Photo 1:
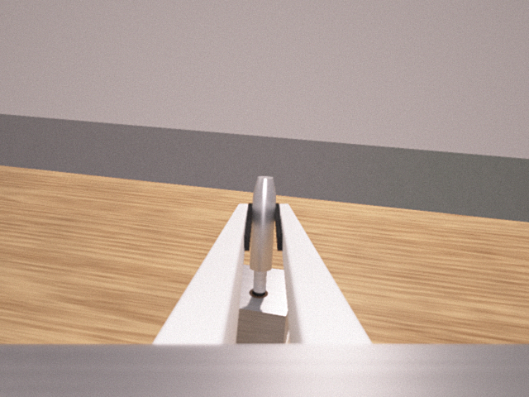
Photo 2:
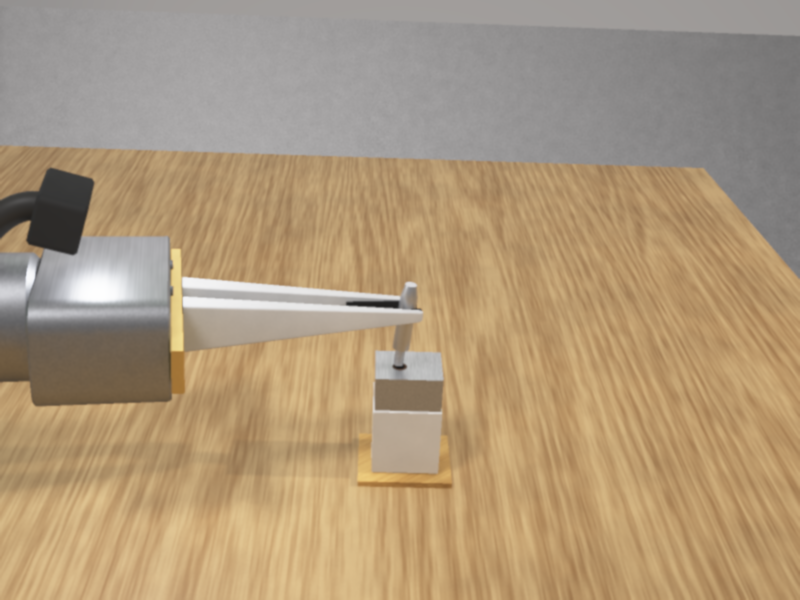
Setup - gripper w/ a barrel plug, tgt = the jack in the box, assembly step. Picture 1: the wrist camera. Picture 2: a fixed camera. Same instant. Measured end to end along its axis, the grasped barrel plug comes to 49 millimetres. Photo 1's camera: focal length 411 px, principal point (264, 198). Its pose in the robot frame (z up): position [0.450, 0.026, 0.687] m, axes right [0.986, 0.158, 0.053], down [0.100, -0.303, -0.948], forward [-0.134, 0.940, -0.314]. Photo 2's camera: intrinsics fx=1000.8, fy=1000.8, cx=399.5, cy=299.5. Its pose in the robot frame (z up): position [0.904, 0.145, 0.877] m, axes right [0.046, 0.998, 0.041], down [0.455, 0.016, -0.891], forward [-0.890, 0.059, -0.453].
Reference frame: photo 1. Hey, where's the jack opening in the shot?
(258, 293)
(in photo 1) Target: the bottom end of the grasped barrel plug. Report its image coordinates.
(259, 291)
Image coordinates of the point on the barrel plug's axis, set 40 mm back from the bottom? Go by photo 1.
(264, 200)
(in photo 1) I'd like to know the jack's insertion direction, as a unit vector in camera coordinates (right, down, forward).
[-0.05, 0.95, 0.31]
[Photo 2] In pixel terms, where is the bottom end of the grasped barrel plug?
(398, 364)
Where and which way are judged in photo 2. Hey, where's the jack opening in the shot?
(399, 366)
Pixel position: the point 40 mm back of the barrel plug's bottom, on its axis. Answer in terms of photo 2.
(408, 300)
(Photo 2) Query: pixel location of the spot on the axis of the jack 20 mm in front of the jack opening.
(401, 334)
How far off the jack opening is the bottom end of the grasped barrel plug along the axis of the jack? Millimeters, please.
1.3 mm
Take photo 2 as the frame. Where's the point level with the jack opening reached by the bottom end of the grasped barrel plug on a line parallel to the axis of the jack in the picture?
(397, 366)
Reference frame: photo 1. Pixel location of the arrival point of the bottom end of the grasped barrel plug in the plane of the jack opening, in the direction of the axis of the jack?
(259, 294)
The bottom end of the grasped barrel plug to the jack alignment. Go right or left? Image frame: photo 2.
right
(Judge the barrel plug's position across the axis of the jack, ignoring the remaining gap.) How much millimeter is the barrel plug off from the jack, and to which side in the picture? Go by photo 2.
1.0 mm to the left
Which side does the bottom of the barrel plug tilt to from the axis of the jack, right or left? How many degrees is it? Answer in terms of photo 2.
left, 6°
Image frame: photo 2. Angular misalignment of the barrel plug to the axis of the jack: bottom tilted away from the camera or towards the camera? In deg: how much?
towards, 1°
